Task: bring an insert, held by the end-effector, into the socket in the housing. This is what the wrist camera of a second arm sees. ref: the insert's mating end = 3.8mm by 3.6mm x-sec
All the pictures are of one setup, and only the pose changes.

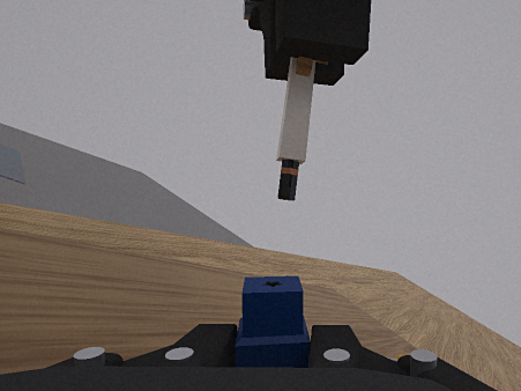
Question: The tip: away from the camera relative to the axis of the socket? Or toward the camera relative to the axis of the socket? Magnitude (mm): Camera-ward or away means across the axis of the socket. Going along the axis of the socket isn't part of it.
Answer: 0.1 mm away
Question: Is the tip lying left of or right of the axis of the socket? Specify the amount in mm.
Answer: 3.0 mm right
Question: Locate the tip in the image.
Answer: [285, 199]

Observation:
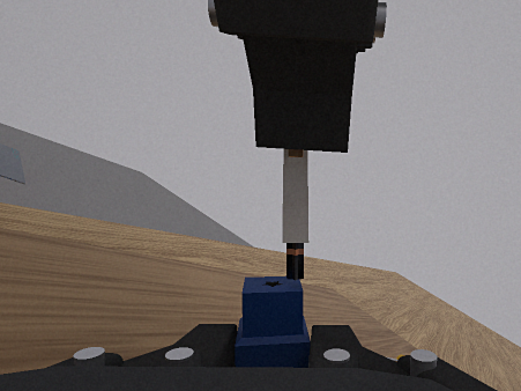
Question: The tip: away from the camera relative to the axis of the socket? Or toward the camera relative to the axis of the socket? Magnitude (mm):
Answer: 1.1 mm toward
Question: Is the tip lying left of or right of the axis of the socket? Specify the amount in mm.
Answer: 5.1 mm right
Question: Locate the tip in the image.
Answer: [295, 278]

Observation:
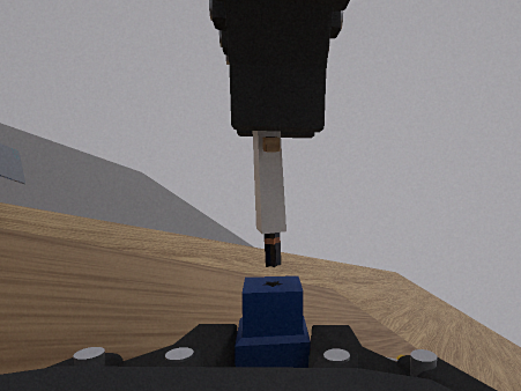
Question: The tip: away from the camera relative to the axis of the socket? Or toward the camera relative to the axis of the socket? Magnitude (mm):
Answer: 5.0 mm away
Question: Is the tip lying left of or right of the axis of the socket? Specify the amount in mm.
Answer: 0.1 mm right
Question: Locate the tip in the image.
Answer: [272, 265]
